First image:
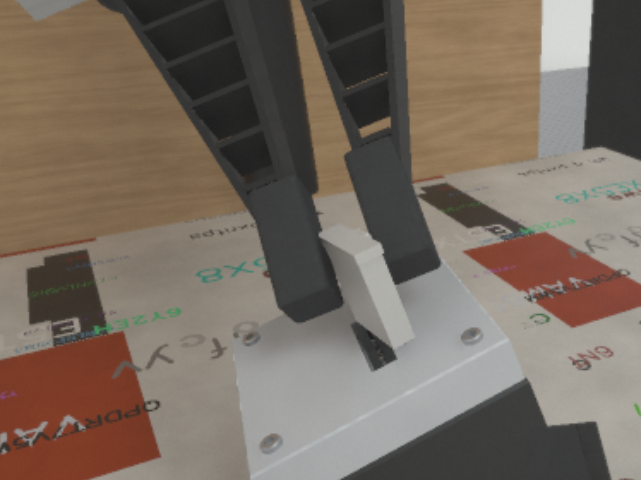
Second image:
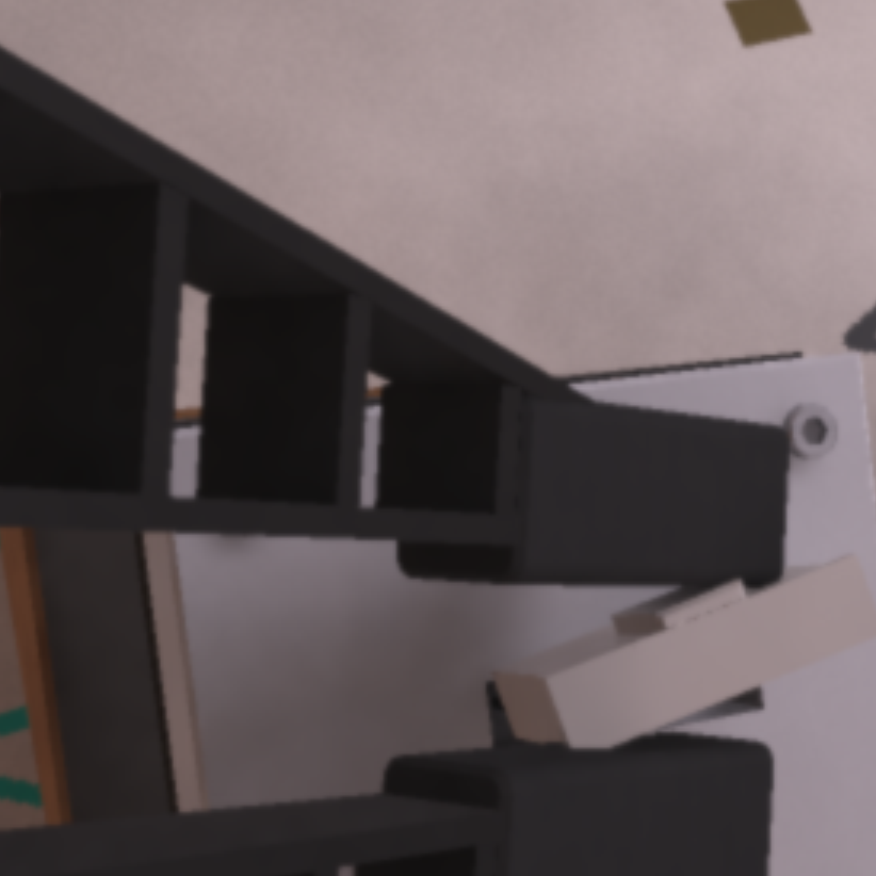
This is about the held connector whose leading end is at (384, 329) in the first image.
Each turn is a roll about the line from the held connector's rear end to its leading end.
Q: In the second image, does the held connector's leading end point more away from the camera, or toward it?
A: Away

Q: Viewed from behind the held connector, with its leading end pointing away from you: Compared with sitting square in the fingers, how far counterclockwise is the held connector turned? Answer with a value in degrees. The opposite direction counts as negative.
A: 23

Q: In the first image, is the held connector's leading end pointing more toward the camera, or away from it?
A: Away
